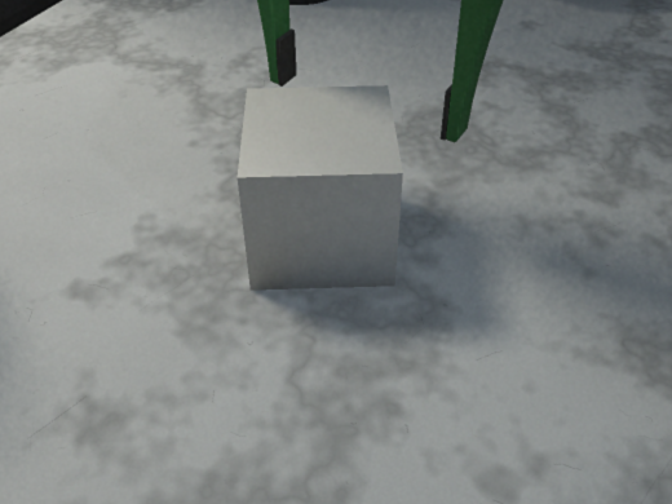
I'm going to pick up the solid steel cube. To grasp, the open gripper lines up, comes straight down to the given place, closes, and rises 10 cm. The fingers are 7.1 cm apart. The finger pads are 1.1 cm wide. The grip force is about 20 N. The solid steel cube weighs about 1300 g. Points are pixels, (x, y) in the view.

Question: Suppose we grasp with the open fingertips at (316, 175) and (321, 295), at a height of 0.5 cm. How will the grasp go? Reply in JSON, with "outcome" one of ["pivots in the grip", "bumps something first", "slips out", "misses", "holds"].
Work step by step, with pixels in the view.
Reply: Way in: clear.
The fingers overlap it by 5.1 cm from their tips.
Width at the pads: 5.5 cm
Once gripped, the pads press on it head-on.
Weight: about 1300 g
Center of mass: (320, 186), 0.1 cm horizontally from the middle of where it's gripped
The pads can hold that.
Answer: {"outcome": "holds"}
